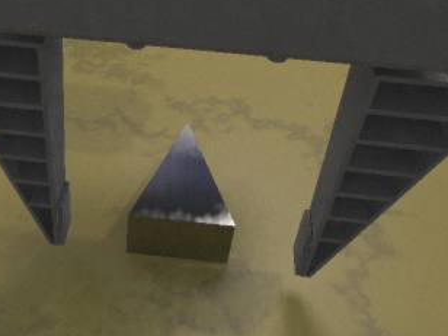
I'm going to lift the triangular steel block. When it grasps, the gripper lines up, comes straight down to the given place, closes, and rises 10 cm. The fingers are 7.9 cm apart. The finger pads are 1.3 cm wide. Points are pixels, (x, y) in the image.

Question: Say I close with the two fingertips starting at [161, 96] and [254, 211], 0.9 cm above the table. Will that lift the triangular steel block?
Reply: No
